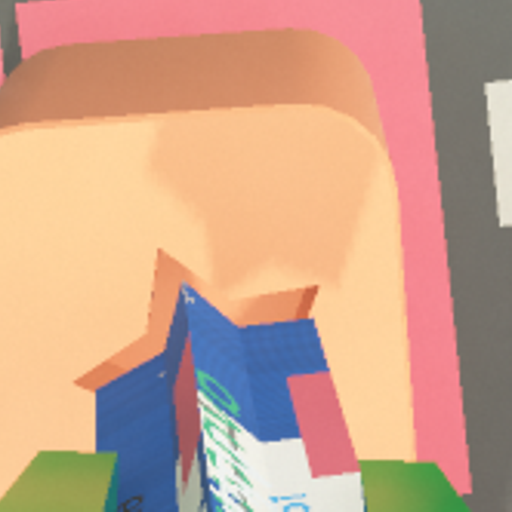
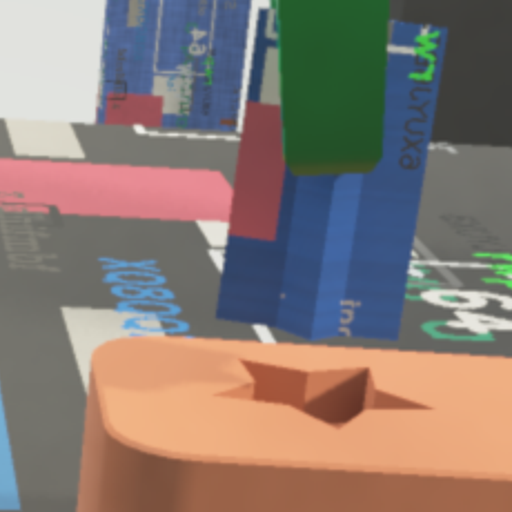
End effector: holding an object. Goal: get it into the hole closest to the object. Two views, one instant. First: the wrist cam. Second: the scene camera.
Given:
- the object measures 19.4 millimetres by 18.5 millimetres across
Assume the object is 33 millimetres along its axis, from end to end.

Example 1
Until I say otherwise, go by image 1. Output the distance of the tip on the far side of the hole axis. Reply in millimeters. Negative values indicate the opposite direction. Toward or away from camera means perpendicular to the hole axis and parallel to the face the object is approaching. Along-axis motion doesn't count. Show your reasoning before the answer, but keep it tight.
Image 1: tip at (215, 386), hole at (212, 372)
Image 2: tip at (304, 324), hole at (318, 391)
Let g be the gap along the axis, d the offset away from image 1's camera, and s the offset to the right in image 1
s ≈ 0.4 mm
In image 1 it looks 1.1 mm out along the axis: 0.45 g + 0.89 d = 1.1
In image 2 it looks 6.9 mm out along the axis: 0.96 g + 0.02 d + 0.29 s = 6.9
Solving: g = 7.1 mm, d = -2.4 mm
Answer: -2.4
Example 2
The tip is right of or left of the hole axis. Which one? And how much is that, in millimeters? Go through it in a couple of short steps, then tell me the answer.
Tip at (215, 386), hole at (212, 372)
Gap along the axis ≈ 7.2 mm
Pushed straight in, it lands at (218, 347)
Its miss has a component of 4.4 px right
Scale that way ≈ 11.04 px/mm
Offset = 4.4 / 11.04 = 0.4 mm
Answer: 0.4 mm right
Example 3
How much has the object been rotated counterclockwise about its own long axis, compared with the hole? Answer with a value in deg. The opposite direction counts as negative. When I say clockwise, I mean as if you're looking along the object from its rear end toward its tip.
-6
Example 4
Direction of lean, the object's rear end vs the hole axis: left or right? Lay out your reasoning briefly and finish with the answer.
Tip at (215, 386)
10 mm back along its center line: (225, 451)
If it were straight, that would be at (211, 448)
The difference has a component of 14.5 px right
At about 12.64 px/mm, that's 14.5 / 12.64 = 1.1 mm
Its rear end leans asin(1.1 / 10) = 6° that way, so its tip points left
Answer: Right
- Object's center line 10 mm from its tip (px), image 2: (317, 233)
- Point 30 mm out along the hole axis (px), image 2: (354, 117)
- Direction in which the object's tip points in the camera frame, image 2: [-0.11, 0.97, 0.24]
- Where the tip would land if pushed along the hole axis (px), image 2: (296, 387)
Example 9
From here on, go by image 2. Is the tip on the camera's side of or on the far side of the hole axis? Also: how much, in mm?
0.3 mm to the far side
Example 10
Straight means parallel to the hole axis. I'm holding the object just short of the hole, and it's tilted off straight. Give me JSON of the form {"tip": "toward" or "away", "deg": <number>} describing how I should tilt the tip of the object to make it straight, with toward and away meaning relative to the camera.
{"tip": "away", "deg": 7}
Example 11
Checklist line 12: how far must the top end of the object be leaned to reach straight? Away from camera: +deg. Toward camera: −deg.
-7°
